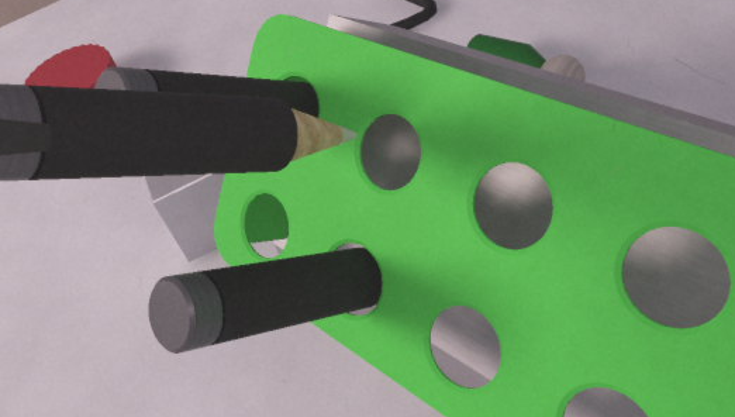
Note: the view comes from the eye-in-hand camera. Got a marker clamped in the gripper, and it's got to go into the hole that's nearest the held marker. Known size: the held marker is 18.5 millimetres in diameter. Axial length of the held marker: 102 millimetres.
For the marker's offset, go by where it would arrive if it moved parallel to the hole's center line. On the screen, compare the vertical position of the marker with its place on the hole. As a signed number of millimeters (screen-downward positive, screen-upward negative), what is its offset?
-4.7 mm

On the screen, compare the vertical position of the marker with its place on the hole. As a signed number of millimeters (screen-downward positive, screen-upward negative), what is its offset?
-4.7 mm

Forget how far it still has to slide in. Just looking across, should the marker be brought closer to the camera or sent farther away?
closer

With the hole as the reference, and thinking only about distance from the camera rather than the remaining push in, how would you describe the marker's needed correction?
Closer to the camera

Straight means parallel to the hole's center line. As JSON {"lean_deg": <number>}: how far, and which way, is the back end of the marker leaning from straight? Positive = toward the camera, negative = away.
{"lean_deg": -3.5}
